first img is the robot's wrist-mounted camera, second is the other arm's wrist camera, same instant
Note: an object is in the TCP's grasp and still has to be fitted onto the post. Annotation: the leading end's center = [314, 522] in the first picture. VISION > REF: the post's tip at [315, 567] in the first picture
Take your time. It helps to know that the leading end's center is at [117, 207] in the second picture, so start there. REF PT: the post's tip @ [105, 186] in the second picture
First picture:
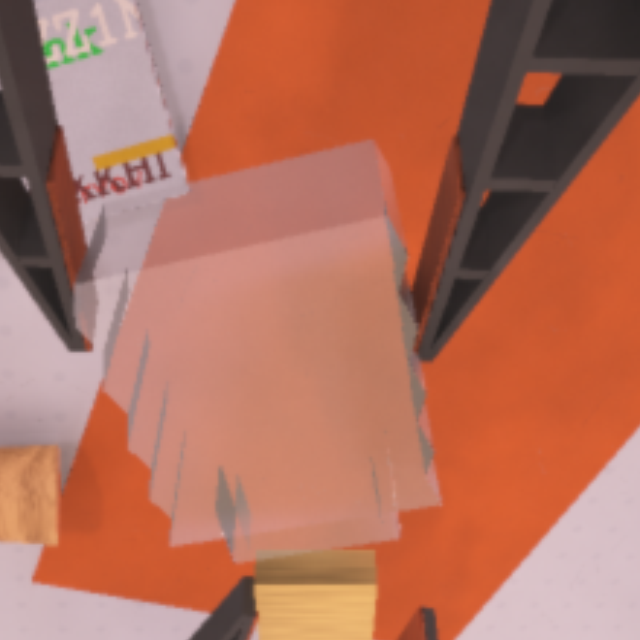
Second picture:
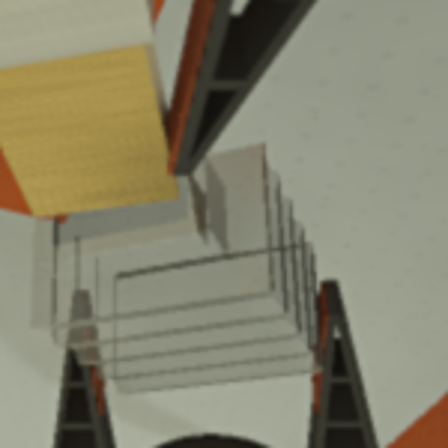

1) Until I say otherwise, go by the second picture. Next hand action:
Swing the object's rear end 12 deg left and 2 deg to the near side, pivoting on its leading end. Shift the object 0.9 mm left and 2.9 mm to the near side. Then push it straight on.
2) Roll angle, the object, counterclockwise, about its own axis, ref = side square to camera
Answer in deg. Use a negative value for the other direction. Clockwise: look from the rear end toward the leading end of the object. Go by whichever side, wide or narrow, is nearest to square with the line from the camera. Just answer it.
34
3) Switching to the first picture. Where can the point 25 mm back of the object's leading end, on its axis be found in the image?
[289, 426]
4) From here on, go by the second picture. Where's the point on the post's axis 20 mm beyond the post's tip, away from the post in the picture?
[125, 245]
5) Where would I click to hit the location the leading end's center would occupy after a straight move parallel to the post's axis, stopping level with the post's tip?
[106, 172]
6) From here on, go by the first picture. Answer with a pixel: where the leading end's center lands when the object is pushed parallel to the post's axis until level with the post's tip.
[314, 556]
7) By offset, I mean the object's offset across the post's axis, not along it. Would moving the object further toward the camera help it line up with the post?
Yes
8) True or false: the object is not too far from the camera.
False
